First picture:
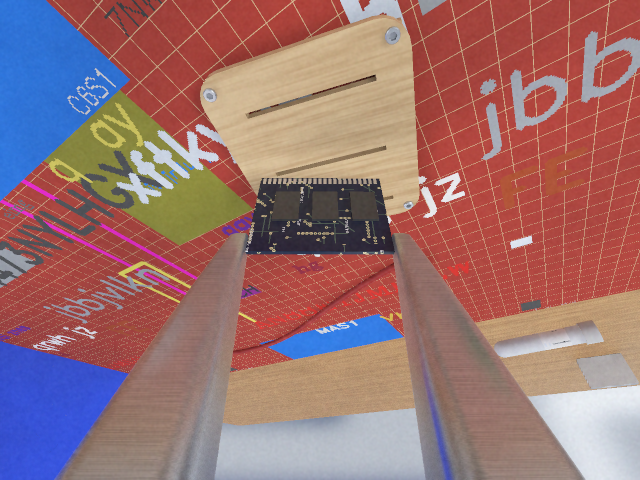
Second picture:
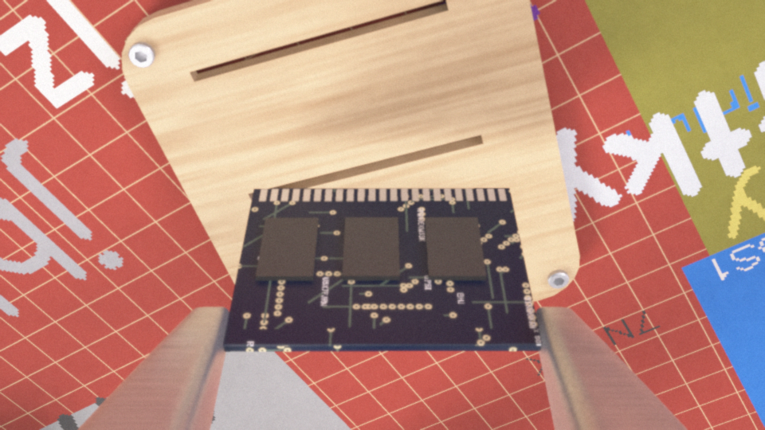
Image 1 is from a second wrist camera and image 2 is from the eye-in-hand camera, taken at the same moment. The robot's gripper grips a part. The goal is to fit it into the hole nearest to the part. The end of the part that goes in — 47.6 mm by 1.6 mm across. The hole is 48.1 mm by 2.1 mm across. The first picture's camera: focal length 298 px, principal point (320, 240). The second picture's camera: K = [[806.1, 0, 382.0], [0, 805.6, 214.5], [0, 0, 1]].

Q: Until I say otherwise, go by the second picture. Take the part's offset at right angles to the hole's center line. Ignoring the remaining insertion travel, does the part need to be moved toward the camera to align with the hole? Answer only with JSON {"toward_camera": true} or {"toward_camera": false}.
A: {"toward_camera": false}
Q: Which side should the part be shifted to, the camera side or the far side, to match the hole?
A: The far side, 1.6 mm.
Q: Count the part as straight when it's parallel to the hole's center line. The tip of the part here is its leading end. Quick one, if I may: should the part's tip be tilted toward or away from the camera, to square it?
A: Away
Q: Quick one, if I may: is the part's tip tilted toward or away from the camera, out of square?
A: Toward
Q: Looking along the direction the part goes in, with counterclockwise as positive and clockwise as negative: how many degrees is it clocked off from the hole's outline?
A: -16.6°
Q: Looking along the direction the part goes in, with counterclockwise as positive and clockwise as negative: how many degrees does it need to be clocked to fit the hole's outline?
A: 16.6°
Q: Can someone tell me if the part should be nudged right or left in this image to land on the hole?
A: It should be nudged left.
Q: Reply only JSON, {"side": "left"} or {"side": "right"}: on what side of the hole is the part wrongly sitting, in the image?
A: {"side": "right"}
